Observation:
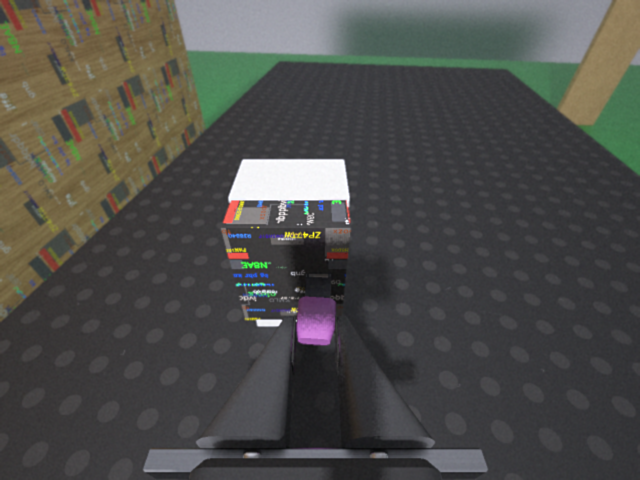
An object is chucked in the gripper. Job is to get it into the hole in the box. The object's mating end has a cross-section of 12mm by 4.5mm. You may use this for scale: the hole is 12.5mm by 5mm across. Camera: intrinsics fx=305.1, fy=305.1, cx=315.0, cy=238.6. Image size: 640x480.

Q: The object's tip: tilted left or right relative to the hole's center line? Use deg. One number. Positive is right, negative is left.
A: 4
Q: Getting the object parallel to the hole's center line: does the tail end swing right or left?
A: right
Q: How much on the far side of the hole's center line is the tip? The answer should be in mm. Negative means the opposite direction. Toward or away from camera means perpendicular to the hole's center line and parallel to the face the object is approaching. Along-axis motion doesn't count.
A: -4
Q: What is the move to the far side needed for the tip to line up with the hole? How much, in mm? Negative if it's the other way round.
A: 4
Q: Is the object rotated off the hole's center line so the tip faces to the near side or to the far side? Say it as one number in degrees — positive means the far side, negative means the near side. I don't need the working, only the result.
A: -6
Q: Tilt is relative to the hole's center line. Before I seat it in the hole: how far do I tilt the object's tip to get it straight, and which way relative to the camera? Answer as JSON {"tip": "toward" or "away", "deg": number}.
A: {"tip": "away", "deg": 6}
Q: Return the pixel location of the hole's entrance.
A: (318, 277)
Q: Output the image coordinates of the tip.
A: (319, 279)
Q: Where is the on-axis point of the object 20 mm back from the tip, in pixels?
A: (316, 317)
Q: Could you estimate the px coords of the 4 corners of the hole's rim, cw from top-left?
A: (306, 273), (331, 273), (330, 280), (306, 280)
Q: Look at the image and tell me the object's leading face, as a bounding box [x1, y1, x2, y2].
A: [306, 276, 331, 282]
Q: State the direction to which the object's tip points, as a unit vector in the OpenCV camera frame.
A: [0.07, -0.74, 0.67]
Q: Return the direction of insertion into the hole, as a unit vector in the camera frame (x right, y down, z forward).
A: [0.00, -0.67, 0.75]
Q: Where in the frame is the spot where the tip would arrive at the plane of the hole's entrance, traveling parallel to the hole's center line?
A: (318, 272)
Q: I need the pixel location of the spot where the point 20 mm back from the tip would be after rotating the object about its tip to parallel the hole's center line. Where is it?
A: (319, 314)
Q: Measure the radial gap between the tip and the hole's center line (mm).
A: 4
